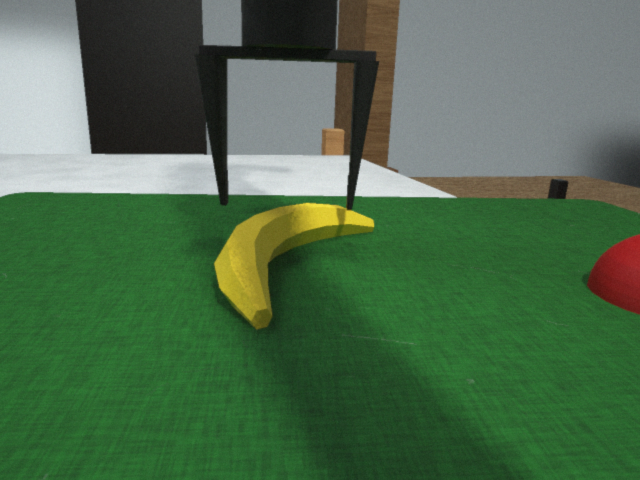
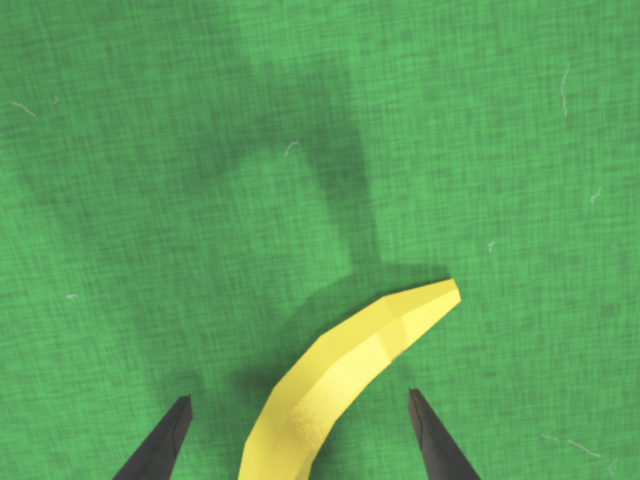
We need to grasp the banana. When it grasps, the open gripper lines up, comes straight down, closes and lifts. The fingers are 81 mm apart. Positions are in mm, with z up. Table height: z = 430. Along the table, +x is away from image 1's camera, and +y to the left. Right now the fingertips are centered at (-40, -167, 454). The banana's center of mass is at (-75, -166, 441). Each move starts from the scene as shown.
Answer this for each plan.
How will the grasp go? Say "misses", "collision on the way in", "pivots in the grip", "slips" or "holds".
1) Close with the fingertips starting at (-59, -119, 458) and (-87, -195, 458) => misses
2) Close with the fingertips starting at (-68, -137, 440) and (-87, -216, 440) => holds
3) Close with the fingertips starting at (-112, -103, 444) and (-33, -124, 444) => misses
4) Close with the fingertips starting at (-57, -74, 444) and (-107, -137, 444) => collision on the way in
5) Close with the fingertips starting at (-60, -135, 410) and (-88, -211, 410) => collision on the way in
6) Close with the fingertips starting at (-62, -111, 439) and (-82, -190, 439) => holds
